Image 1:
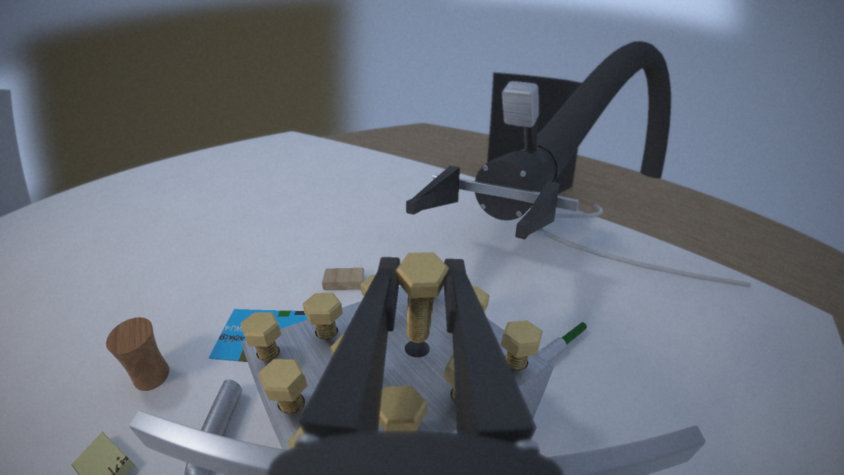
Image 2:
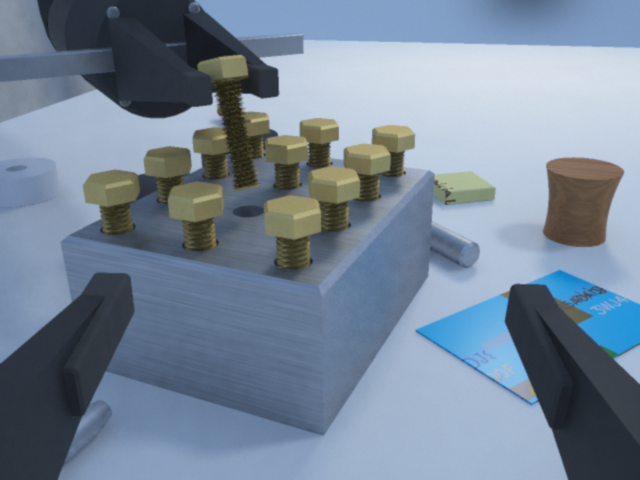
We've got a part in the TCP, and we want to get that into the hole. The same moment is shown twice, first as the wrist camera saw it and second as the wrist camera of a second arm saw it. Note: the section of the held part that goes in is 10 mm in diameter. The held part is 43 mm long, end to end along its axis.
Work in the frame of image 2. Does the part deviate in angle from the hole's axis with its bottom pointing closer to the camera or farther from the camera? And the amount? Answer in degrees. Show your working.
If it were straight, the part would be seen about 71° from end-on
It's seen about 86° from end-on
Its top leans 86 - 71 = 15° farther from the camera, so its bottom points closer to the camera
So: closer, 15°
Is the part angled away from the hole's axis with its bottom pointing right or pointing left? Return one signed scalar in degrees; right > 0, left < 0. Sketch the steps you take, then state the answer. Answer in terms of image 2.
Bottom at (246, 188)
30 mm back along its center line: (229, 100)
If it were straight, that would be at (241, 100)
The difference has a component of 12.4 px left
At about 3.05 px/mm, that's 12.4 / 3.05 = 4.1 mm
Its top leans asin(4.1 / 30) = 8° that way, so its bottom points right
So: 8
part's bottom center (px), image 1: (418, 333)
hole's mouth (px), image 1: (417, 348)
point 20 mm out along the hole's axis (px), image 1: (417, 314)
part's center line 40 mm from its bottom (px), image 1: (422, 273)
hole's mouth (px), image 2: (248, 211)
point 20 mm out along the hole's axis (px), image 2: (245, 155)
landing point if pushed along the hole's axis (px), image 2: (248, 211)
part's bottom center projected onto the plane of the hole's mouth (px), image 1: (417, 347)
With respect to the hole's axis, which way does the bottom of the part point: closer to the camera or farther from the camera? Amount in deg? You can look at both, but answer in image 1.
farther, 17°
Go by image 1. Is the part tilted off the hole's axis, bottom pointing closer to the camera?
no
